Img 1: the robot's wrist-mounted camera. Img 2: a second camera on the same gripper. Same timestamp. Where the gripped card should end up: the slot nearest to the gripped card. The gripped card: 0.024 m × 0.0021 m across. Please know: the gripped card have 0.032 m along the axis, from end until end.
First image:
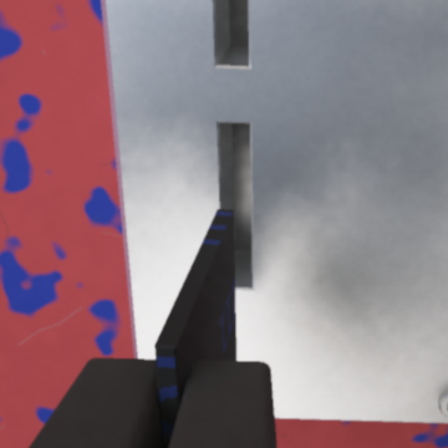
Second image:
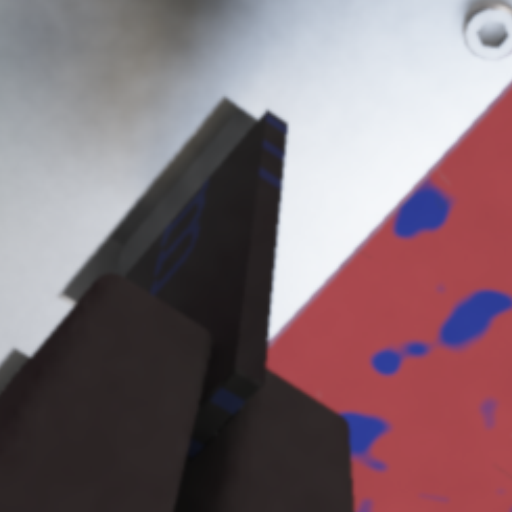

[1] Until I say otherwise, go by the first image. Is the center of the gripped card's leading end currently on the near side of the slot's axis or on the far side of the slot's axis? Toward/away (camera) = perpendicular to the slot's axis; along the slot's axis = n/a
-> far side
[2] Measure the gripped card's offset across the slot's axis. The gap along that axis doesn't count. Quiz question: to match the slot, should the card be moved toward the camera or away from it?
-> Toward it
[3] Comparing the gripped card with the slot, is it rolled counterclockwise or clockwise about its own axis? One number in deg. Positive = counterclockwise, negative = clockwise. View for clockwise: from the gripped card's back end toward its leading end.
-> 0
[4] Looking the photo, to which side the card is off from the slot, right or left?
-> Right
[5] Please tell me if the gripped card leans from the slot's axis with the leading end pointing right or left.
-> right
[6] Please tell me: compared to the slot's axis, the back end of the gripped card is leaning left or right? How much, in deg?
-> 2° left
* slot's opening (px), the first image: (236, 210)
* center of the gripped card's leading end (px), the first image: (228, 288)
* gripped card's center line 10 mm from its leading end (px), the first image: (214, 327)
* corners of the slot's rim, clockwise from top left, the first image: (218, 123), (249, 124), (252, 288), (224, 287)
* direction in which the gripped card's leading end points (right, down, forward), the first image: [0.03, -0.42, 0.91]
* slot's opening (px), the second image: (159, 213)
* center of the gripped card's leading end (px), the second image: (190, 216)
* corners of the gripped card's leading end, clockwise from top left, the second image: (267, 107), (288, 122), (119, 317), (98, 305)
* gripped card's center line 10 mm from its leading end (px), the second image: (175, 288)
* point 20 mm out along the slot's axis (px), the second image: (118, 348)
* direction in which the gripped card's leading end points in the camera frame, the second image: [-0.06, -0.46, 0.89]
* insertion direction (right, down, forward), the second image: [-0.04, -0.44, 0.90]
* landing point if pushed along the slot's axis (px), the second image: (206, 157)
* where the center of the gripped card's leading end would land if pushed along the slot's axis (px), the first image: (237, 255)
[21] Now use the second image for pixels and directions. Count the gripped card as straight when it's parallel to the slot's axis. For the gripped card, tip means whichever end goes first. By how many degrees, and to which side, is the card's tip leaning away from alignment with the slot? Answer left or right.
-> 2 degrees, left
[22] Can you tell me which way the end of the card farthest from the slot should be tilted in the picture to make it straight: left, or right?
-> Left
